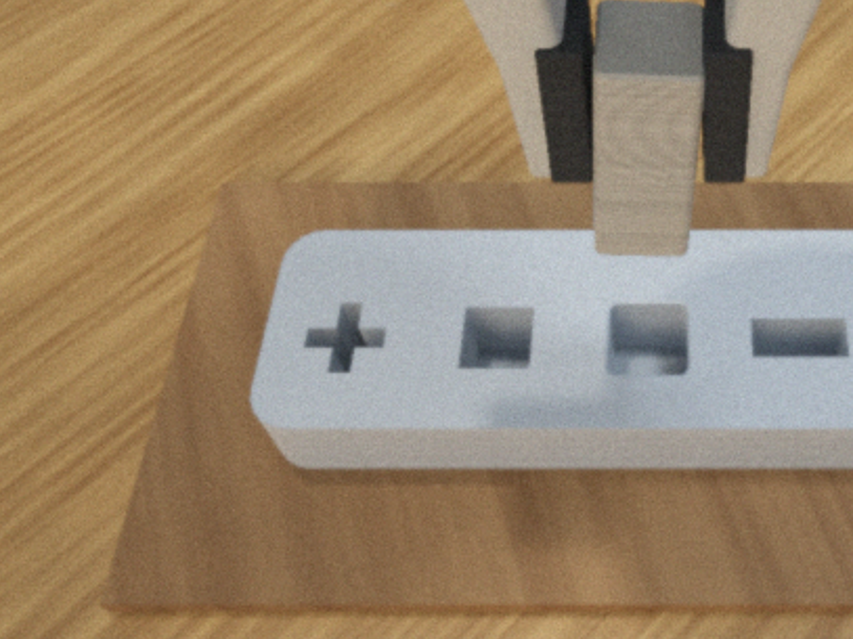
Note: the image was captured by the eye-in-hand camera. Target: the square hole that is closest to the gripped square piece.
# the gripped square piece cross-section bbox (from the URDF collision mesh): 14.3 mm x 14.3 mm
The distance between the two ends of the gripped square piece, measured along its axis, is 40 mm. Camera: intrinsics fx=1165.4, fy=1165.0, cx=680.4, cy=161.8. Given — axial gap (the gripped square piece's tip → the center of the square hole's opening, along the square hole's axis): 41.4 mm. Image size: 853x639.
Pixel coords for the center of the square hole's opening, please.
[648, 337]
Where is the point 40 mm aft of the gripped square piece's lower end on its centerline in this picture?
[650, 37]
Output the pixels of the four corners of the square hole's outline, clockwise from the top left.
[609, 302], [687, 302], [688, 373], [606, 373]
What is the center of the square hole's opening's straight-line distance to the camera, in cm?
21.8 cm
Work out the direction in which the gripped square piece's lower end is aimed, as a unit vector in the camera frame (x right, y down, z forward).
[-0.05, 0.62, 0.78]
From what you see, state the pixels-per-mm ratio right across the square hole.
5.4
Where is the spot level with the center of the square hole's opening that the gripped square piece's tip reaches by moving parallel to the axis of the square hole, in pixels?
[647, 345]
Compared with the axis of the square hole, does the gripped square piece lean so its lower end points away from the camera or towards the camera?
Towards
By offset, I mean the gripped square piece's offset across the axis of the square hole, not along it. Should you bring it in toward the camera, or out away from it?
Out away from it
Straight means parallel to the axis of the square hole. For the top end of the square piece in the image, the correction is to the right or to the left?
left
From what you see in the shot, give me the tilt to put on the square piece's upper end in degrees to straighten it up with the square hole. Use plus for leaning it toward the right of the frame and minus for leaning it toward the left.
-3°
